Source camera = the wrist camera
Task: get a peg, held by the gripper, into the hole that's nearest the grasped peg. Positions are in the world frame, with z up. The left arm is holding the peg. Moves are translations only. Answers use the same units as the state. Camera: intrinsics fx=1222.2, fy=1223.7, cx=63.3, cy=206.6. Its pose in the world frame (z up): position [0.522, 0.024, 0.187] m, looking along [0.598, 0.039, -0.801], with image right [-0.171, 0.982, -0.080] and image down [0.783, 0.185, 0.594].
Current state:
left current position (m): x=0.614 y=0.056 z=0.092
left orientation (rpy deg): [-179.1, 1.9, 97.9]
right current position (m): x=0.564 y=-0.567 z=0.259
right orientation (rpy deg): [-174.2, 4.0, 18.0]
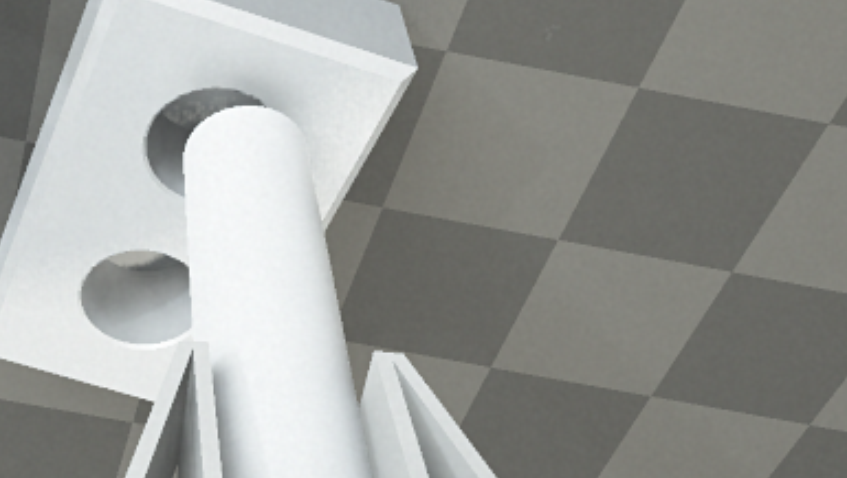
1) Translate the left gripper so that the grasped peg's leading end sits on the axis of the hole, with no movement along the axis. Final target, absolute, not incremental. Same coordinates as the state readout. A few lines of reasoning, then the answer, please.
Now at x=0.614 y=0.056 z=0.092
Move by x=0.003 y=-0.004 z=0.000
x: 0.614 + 0.003 = 0.617
y: 0.056 - 0.004 = 0.052
z: 0.092 + 0.000 = 0.092
Answer: x=0.617 y=0.052 z=0.092
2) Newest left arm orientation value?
[-179.1, 1.9, 97.9]
